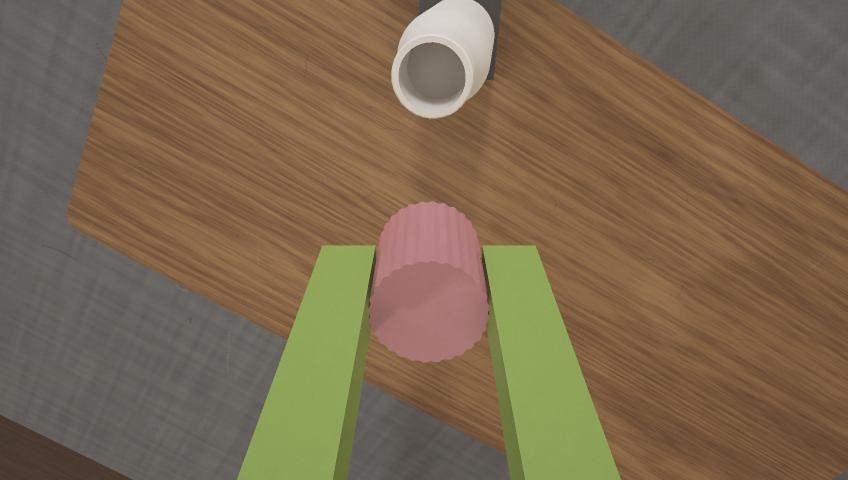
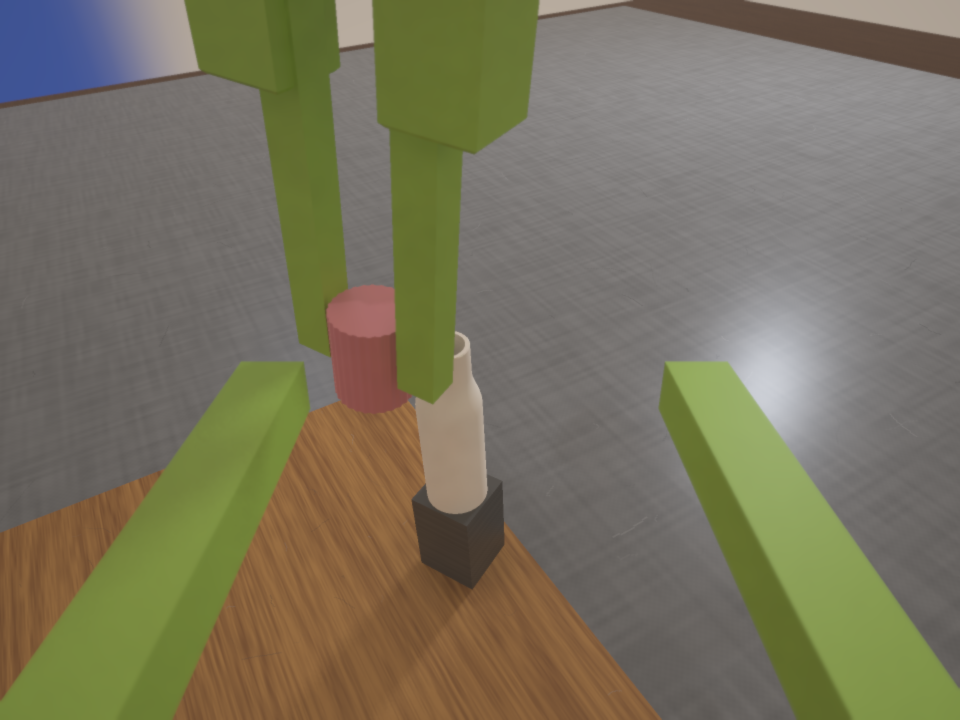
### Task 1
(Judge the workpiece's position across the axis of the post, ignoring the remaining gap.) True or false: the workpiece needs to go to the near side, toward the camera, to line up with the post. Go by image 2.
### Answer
False

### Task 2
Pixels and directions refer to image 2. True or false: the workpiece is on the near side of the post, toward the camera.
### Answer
True

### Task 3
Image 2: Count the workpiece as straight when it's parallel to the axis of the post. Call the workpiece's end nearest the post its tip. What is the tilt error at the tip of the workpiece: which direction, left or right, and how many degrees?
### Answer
Left, 5°

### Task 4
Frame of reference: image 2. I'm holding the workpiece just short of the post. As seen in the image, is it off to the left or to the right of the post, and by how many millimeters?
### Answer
To the left, 21.5 mm

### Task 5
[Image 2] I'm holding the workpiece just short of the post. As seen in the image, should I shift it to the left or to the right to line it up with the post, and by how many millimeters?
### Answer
To the right, 21.5 mm

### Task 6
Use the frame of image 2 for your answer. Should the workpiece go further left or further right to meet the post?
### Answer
right

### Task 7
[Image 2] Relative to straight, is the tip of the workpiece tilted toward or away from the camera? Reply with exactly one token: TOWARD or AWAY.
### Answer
AWAY

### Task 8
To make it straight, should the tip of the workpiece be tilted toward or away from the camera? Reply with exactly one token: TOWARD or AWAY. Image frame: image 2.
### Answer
TOWARD

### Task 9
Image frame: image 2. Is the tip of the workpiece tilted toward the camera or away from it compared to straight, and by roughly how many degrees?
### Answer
Away from the camera, 5°
